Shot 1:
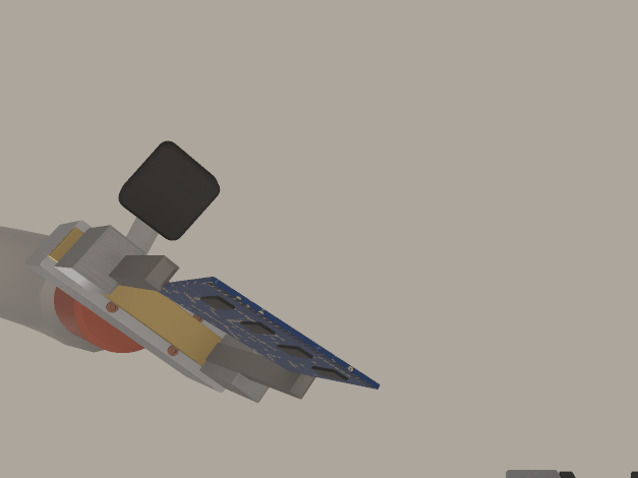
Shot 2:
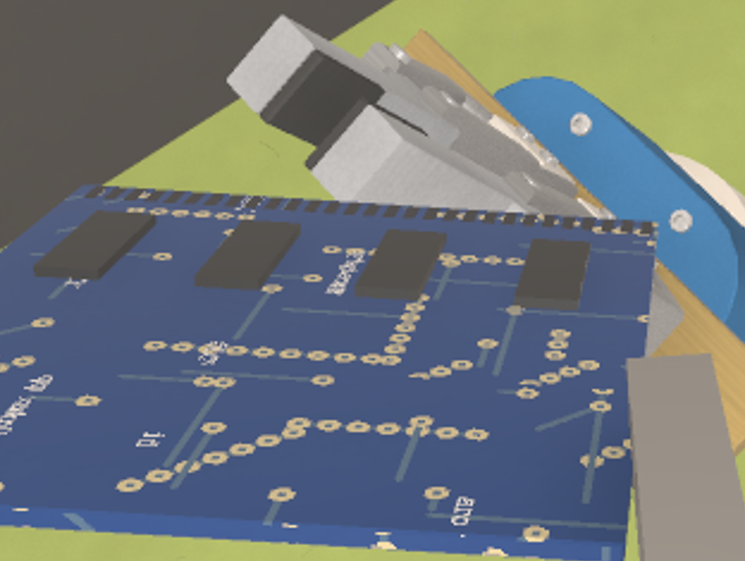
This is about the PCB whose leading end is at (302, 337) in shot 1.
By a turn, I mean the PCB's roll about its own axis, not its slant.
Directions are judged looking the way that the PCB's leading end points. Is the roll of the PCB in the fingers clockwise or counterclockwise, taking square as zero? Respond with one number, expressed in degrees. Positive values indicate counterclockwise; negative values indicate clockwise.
-5
